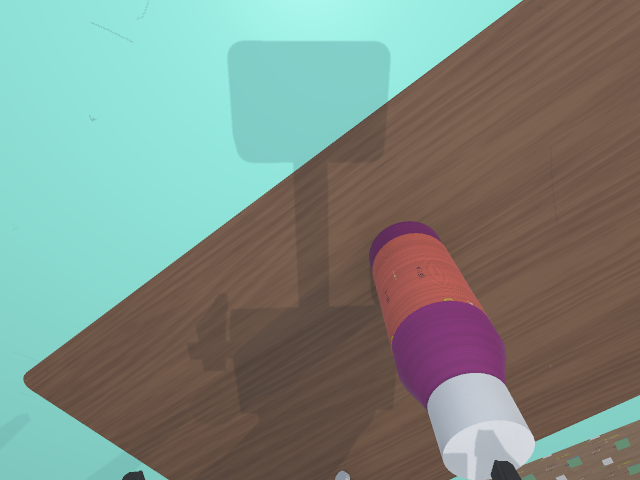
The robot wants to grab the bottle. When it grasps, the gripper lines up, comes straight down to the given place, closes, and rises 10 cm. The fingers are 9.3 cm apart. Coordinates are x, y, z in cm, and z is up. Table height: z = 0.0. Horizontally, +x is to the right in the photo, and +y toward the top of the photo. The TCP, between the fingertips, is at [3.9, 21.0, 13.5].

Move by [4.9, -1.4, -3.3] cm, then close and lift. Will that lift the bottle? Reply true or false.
true
